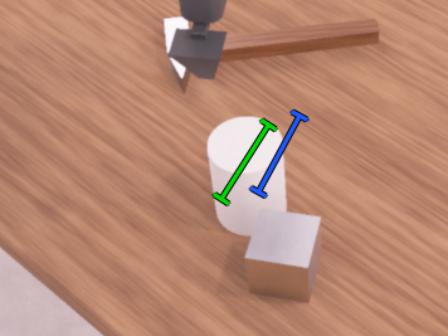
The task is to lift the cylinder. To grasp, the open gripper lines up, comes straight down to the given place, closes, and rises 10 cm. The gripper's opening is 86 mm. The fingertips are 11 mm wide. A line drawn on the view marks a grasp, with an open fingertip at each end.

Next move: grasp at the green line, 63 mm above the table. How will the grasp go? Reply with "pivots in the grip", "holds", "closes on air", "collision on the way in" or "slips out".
holds
